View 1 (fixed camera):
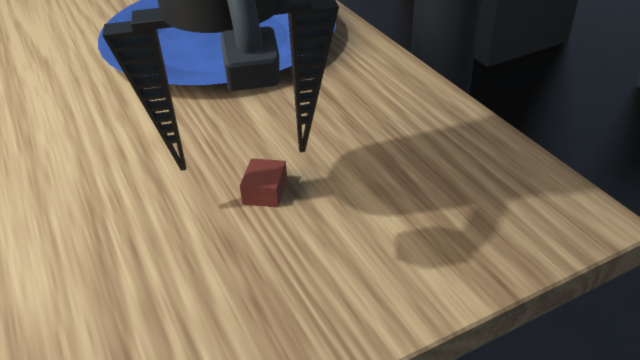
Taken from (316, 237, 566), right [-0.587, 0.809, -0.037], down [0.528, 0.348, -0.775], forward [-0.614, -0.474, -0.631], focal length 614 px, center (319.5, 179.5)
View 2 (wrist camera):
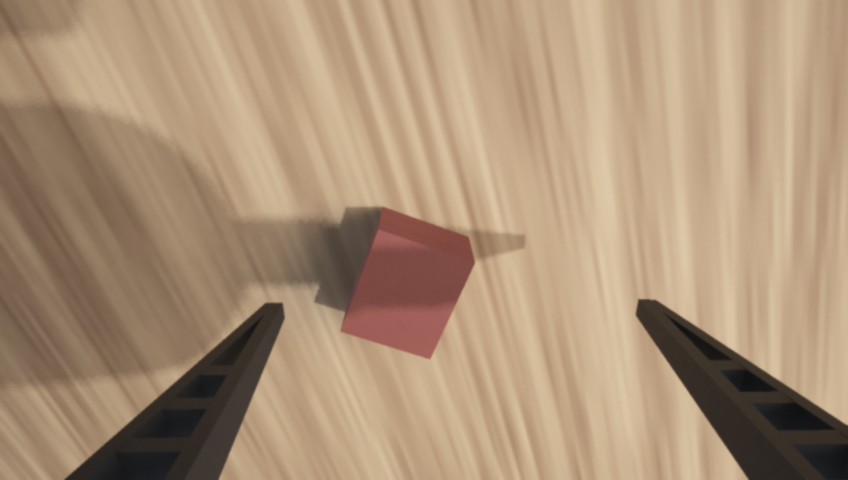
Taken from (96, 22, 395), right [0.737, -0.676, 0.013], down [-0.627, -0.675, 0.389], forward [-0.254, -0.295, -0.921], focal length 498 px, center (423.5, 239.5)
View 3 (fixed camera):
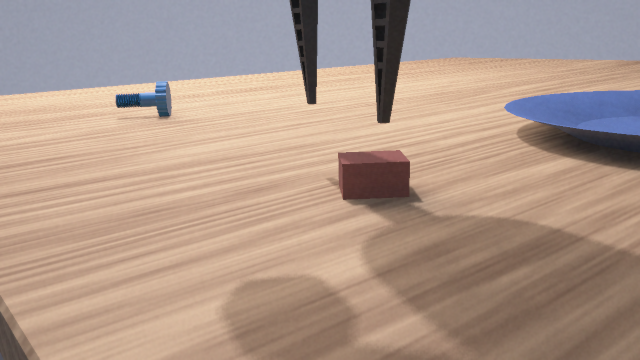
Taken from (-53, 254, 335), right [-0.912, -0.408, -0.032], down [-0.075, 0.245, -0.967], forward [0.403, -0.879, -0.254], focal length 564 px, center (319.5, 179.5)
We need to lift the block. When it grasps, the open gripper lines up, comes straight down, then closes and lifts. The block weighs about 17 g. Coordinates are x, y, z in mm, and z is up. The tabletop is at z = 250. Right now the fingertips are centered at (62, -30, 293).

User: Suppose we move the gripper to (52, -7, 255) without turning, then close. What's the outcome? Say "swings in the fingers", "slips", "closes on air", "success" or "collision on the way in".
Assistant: slips

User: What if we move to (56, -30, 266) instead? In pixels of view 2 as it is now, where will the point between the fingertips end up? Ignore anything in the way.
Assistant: (438, 274)
